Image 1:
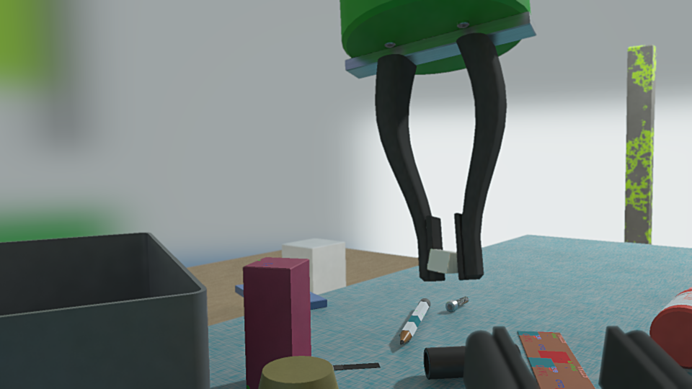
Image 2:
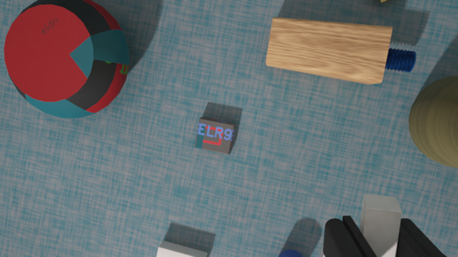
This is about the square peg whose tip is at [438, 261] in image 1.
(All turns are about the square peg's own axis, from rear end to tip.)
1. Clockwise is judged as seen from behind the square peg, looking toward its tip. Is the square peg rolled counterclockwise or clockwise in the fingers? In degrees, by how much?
14.7° counterclockwise
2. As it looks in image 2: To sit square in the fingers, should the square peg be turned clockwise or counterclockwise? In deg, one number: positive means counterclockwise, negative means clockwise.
14.7
